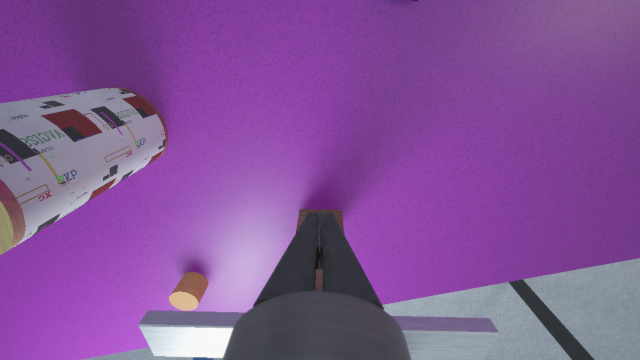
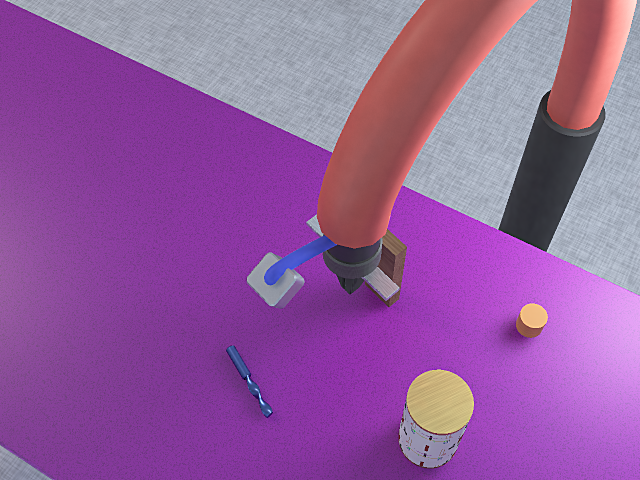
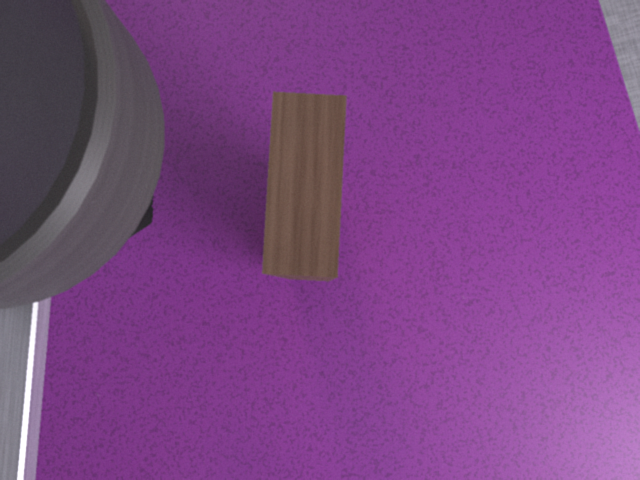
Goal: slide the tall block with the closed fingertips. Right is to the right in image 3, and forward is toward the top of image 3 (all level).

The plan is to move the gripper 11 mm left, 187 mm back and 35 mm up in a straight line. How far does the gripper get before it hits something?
About 138 mm
